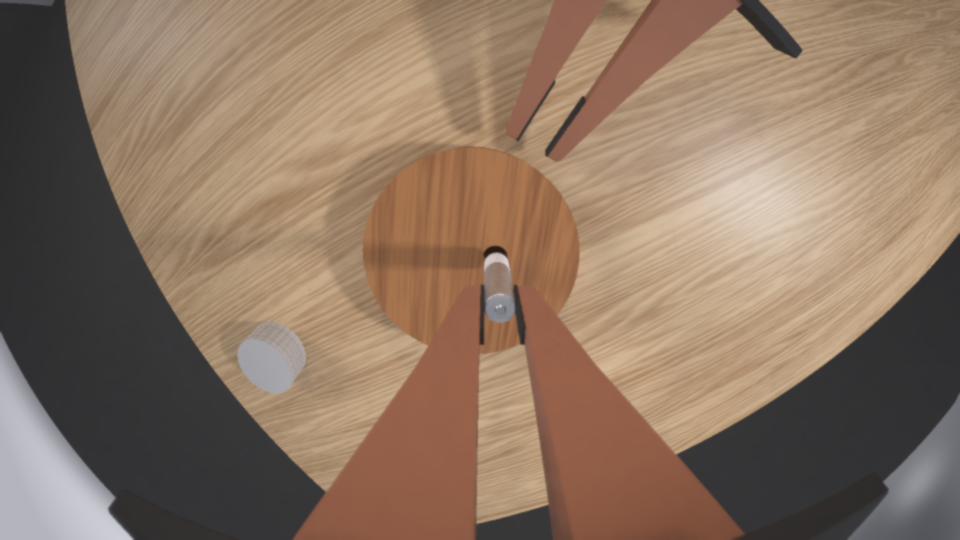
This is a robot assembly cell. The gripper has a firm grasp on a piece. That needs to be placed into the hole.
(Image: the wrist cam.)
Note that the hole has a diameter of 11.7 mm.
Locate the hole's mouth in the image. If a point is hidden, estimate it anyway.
(495, 257)
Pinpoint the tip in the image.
(496, 264)
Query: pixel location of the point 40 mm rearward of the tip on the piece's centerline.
(499, 303)
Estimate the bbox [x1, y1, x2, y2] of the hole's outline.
[482, 245, 508, 269]
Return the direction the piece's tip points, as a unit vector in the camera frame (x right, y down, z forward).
[0.00, -0.37, 0.93]
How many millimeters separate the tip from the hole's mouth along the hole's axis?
7.7 mm
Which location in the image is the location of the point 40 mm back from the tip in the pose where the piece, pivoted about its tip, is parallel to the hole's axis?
(499, 303)
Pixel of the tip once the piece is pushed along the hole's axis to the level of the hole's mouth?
(495, 258)
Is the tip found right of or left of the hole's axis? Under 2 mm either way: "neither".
neither
